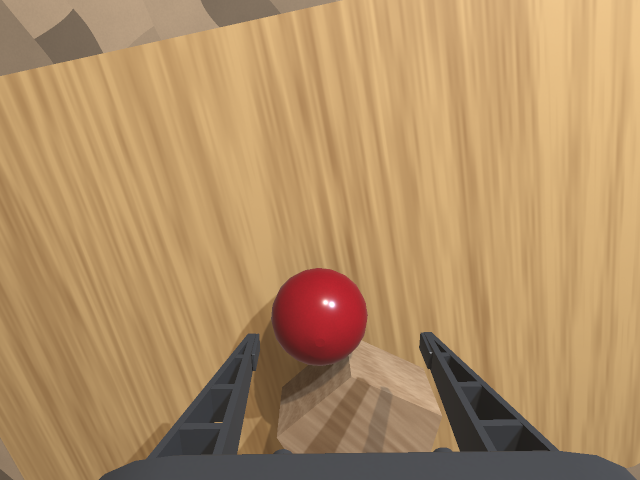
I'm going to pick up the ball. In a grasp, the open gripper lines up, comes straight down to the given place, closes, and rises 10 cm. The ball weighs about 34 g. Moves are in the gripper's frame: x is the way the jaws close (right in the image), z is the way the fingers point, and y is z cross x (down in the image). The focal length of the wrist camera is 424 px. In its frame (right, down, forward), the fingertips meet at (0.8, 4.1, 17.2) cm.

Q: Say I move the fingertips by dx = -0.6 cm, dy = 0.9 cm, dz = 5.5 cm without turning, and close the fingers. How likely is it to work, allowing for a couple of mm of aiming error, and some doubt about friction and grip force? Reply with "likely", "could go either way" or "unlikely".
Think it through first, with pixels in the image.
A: Open fingertips: (262, 298) and (383, 297)
Their height above the table: 0.6 cm
Way in: clear.
The fingers overlap it by 4.1 cm from their tips.
Width at the pads: 4.6 cm
Once gripped, the pads press on it about 5° from head-on.
Weight: about 34 g
Center of mass: (319, 315), 0.1 cm horizontally from the middle of where it's gripped
The pads can hold that.
Answer: likely

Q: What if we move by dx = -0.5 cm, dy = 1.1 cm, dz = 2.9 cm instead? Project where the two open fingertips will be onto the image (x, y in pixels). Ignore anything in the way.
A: (258, 326) and (393, 325)

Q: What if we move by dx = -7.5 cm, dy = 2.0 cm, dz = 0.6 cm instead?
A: (90, 374) and (241, 373)

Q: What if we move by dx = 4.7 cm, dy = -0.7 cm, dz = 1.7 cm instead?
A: (371, 305) and (518, 304)

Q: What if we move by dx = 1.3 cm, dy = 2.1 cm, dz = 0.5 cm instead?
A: (292, 377) and (442, 375)
